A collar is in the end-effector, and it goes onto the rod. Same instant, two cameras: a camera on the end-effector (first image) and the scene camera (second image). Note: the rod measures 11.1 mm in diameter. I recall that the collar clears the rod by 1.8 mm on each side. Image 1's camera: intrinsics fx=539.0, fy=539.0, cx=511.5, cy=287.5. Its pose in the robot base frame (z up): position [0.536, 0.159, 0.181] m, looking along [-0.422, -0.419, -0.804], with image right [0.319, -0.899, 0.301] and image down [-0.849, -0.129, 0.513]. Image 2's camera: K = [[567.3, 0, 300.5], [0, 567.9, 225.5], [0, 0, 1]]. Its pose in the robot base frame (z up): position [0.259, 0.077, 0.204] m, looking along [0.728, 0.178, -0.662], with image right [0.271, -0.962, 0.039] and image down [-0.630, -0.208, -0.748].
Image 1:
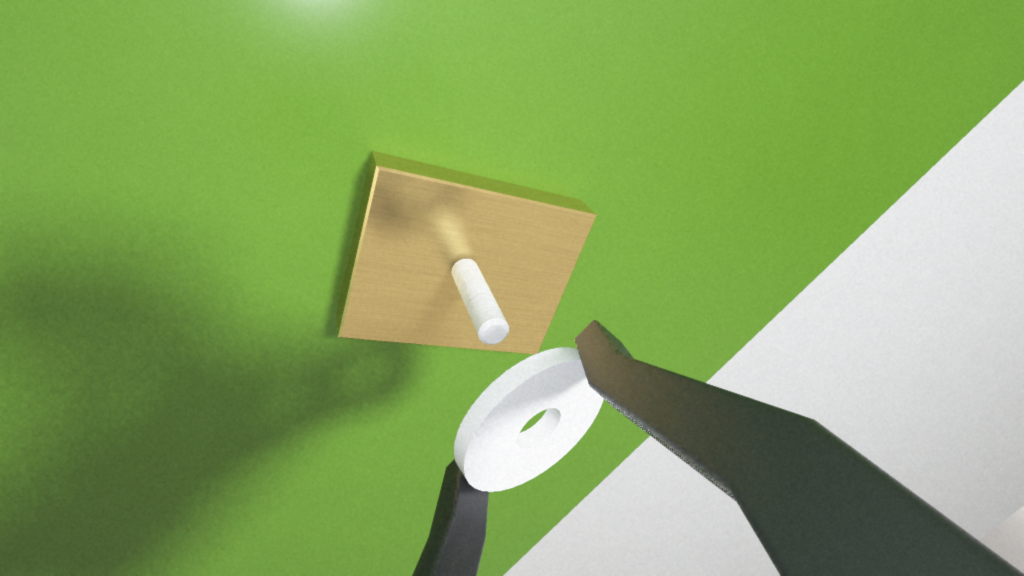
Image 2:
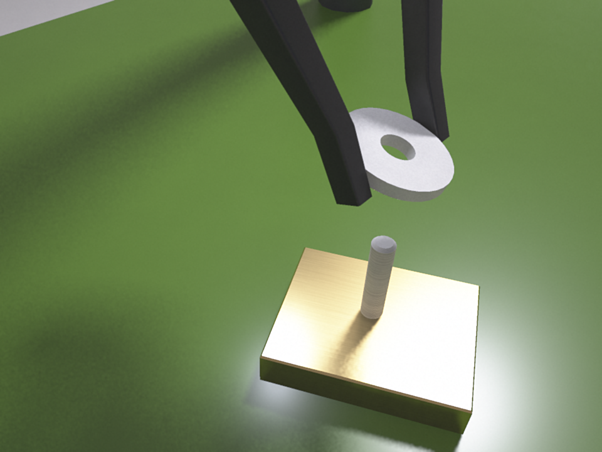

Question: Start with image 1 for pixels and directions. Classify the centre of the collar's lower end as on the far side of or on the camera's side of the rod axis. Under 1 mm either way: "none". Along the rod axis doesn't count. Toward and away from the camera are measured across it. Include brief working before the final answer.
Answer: Image 1: leading end at (527, 414), rod at (494, 334)
Image 2: leading end at (391, 158), rod at (384, 242)
Let g be the gap along the axis, d the offset away from image 1's camera, and s the offset to the right in image 1
s ≈ -1.3 mm
In image 1 it looks 24.0 mm out along the axis: 0.64 g + 0.77 d = 24.0
In image 2 it looks 32.3 mm out along the axis: 0.74 g - 0.54 d + 0.39 s = 32.3
Solving: g = 41.8 mm, d = -3.5 mm
Final answer: Camera's side

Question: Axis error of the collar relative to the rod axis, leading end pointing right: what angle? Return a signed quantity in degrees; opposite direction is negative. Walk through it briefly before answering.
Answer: Leading end at (527, 414)
10 mm back along its center line: (548, 439)
If it were straight, that would be at (539, 440)
The difference has a component of 8.4 px right
At about 3.77 px/mm, that's 8.4 / 3.77 = 2.2 mm
Its tail end leans asin(2.2 / 10) = 13° that way, so its leading end points left
Final answer: -13

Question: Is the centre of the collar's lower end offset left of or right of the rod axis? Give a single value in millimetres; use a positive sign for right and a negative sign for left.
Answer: -1.3

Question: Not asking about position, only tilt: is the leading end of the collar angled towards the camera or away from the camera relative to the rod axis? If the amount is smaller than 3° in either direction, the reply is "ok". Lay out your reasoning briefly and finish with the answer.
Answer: If it were straight, the collar would be seen about 49° from end-on
It's seen about 60° from end-on
Its tail end leans 60 - 49 = 11° away from the camera, so its leading end points towards the camera
Final answer: Towards
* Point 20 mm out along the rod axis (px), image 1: (512, 371)
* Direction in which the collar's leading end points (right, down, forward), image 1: [-0.54, -0.53, 0.65]
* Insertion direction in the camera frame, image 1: [-0.30, -0.51, 0.80]
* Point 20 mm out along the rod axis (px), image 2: (391, 206)
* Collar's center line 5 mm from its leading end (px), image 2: (397, 148)
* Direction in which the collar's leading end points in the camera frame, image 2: [-0.31, 0.65, 0.69]
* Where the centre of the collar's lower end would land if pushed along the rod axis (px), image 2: (377, 237)
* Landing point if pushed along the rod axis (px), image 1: (488, 328)
